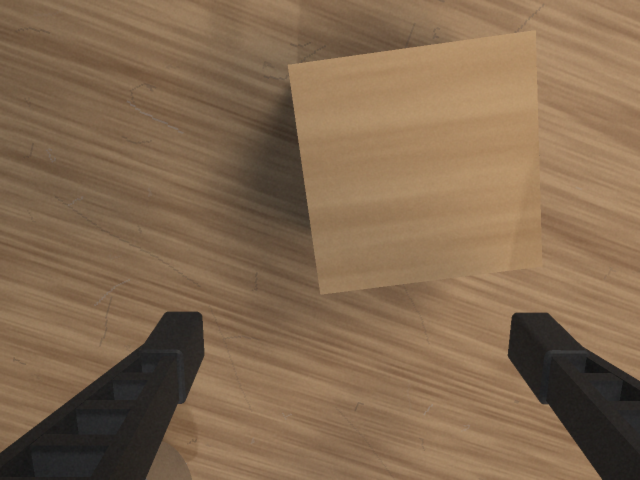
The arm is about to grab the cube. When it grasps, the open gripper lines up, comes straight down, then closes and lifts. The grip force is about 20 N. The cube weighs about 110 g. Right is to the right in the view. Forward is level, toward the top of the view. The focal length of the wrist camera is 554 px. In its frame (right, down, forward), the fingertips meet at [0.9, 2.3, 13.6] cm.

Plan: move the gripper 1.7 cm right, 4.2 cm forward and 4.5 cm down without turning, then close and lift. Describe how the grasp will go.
It's held firmly, and lifts cleanly.
